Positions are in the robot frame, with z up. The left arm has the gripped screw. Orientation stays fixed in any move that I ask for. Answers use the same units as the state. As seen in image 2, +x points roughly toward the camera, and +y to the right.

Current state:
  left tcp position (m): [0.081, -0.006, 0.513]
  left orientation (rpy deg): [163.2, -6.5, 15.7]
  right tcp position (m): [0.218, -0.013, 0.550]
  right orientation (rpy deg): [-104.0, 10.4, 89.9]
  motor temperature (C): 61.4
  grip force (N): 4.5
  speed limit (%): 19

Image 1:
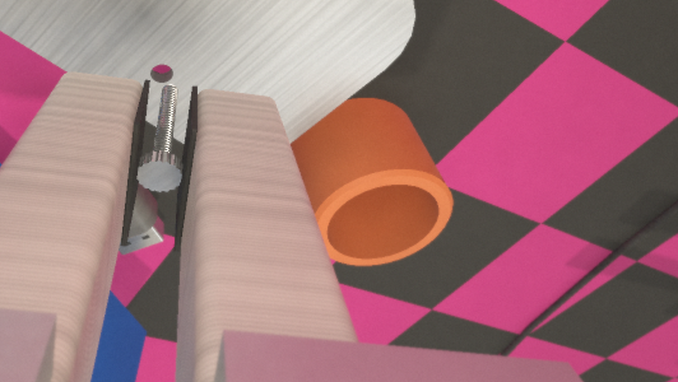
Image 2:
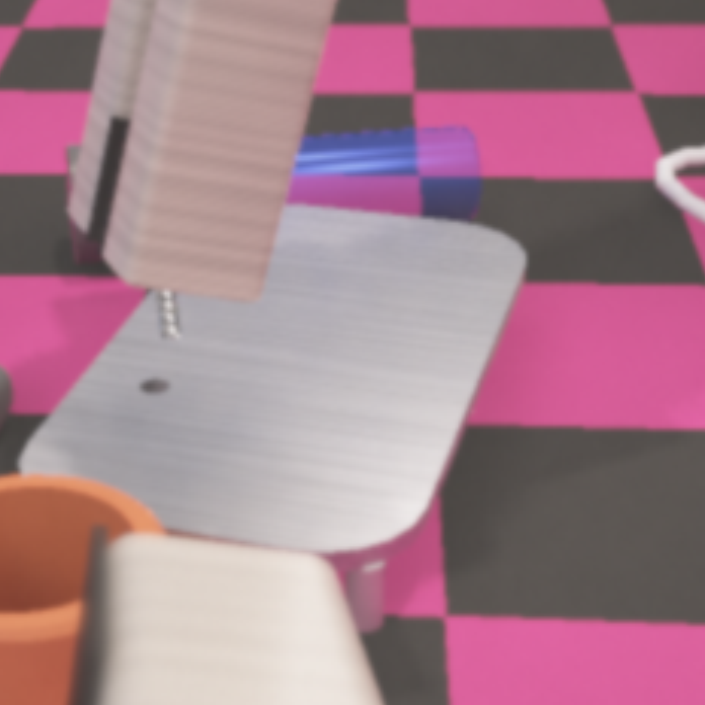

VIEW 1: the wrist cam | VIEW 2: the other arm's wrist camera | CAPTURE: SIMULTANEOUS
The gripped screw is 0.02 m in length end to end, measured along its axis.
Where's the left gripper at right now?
[0.081, -0.006, 0.513]

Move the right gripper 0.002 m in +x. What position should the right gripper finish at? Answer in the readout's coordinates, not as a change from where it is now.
[0.220, -0.013, 0.550]

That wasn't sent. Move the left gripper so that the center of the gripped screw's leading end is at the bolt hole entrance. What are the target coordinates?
[0.081, -0.009, 0.505]
